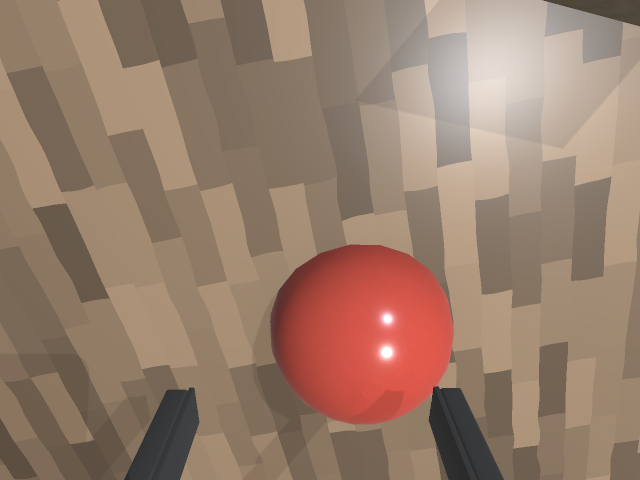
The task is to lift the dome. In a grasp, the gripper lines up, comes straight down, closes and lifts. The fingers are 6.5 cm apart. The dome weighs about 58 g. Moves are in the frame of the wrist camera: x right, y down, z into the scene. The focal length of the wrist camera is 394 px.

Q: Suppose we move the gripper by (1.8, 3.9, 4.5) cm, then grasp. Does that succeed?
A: No

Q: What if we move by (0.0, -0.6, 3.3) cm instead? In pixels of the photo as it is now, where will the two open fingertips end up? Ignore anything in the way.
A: (225, 349) and (405, 348)

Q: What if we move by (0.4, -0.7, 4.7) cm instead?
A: (243, 337) and (407, 336)

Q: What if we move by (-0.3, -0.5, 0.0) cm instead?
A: (186, 386) and (420, 385)

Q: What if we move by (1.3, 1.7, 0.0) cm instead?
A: (244, 465) and (477, 463)

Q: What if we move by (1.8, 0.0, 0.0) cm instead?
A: (262, 404) and (495, 403)

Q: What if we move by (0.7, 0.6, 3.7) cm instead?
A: (248, 377) and (422, 376)
